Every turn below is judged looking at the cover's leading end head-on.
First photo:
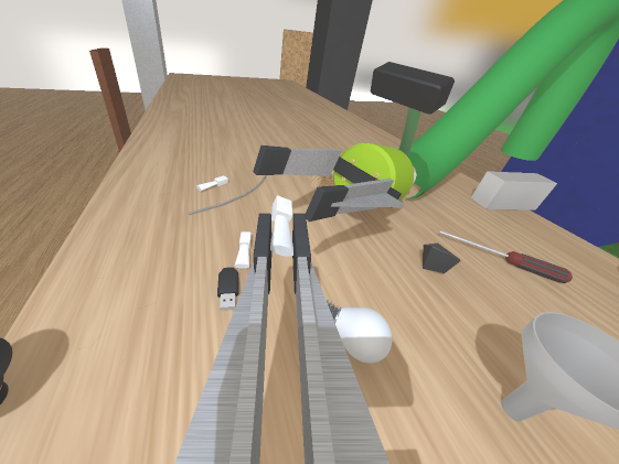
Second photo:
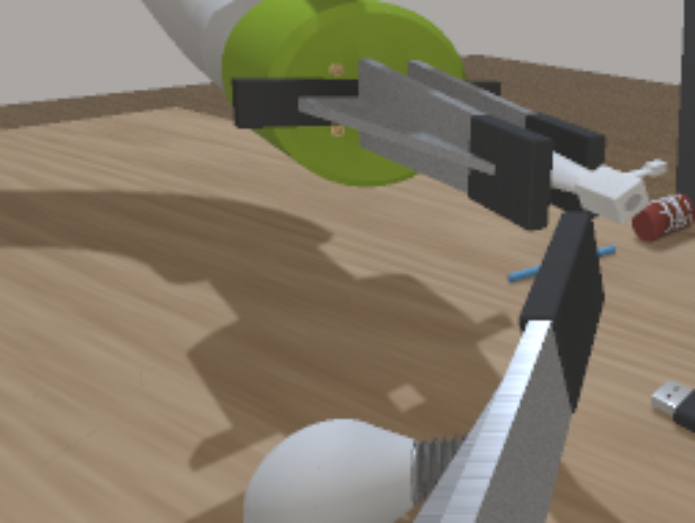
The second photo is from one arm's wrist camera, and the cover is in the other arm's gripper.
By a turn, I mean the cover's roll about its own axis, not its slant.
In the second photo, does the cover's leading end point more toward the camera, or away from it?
Toward
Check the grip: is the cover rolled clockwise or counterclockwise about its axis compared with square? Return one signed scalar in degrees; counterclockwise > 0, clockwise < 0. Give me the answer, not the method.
25
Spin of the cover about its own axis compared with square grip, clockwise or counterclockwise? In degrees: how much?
Counterclockwise, 25°
